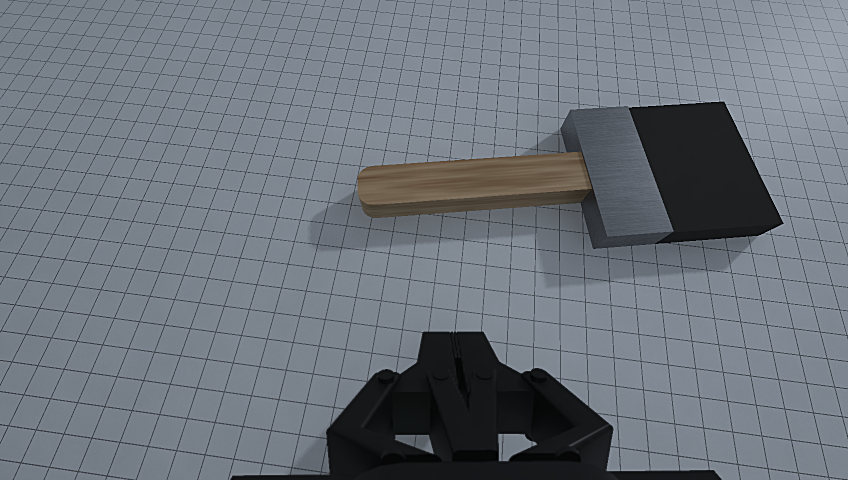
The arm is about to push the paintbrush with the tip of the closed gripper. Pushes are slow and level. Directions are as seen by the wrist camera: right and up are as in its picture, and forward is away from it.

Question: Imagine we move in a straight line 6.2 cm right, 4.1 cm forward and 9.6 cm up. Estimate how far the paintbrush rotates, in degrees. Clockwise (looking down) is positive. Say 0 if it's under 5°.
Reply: 36

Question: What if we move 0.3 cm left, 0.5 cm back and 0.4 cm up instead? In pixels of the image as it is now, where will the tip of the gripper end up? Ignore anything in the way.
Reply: [444, 342]

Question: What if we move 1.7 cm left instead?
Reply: [405, 349]

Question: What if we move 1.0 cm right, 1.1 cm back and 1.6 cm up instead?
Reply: [484, 309]

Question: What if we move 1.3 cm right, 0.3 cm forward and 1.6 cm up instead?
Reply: [487, 301]

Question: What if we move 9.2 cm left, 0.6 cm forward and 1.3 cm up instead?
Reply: [202, 308]
